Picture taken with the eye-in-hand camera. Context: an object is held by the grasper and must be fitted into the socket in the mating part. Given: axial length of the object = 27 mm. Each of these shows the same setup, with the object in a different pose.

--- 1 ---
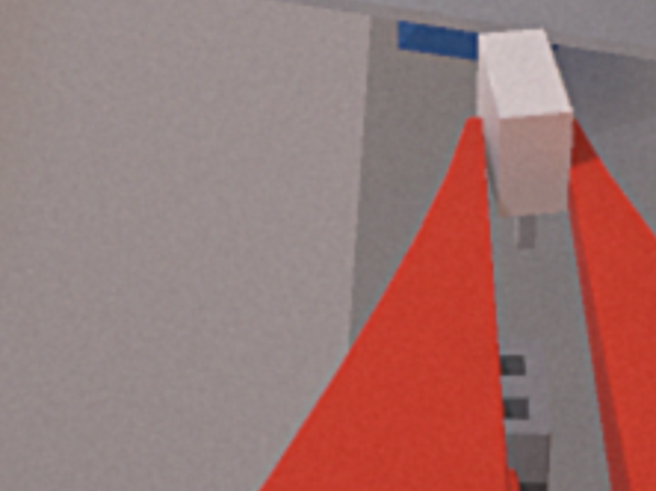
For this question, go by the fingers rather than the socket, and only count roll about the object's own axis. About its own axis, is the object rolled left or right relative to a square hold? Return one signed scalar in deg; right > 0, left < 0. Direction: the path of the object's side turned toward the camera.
7

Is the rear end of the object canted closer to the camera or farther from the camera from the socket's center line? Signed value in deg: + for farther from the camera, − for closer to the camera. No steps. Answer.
-4
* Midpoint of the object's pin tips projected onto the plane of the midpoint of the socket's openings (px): (513, 385)

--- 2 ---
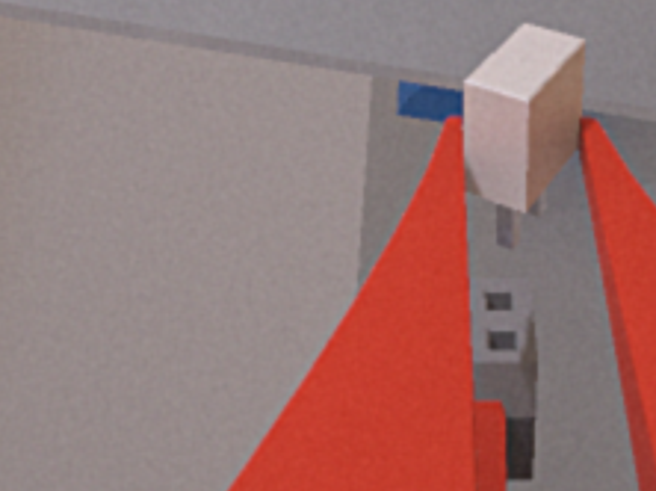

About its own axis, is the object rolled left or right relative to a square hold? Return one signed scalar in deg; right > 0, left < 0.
-30

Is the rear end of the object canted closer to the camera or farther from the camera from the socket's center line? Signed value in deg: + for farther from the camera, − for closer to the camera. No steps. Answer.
0
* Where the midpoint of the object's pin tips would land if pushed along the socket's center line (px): (518, 351)

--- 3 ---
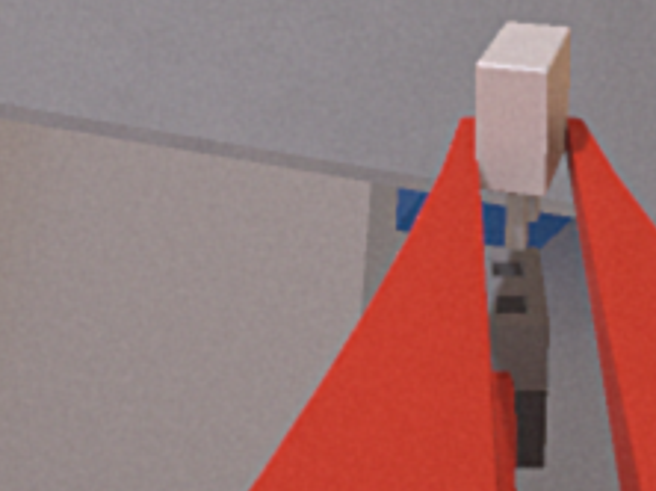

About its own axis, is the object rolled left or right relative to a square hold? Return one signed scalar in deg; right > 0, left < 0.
-16

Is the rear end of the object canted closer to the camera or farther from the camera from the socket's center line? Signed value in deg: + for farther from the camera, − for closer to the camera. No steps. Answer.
5
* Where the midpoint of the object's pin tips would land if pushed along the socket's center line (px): (521, 288)

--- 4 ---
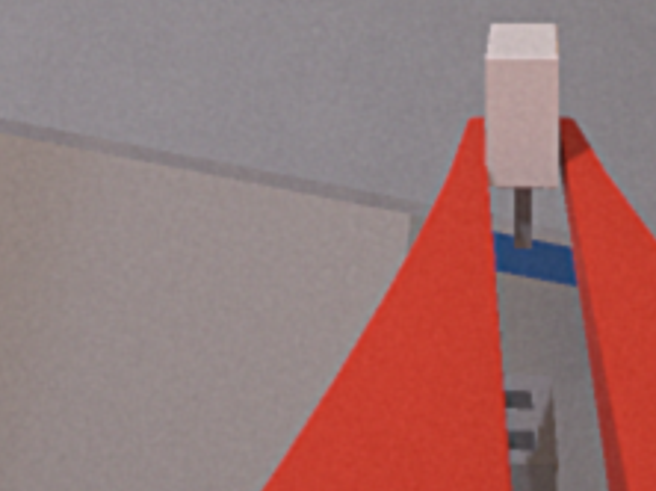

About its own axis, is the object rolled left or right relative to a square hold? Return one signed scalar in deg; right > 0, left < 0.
-5

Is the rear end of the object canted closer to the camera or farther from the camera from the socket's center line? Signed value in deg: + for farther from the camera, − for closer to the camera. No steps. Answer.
8
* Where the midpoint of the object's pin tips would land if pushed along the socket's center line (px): (519, 401)
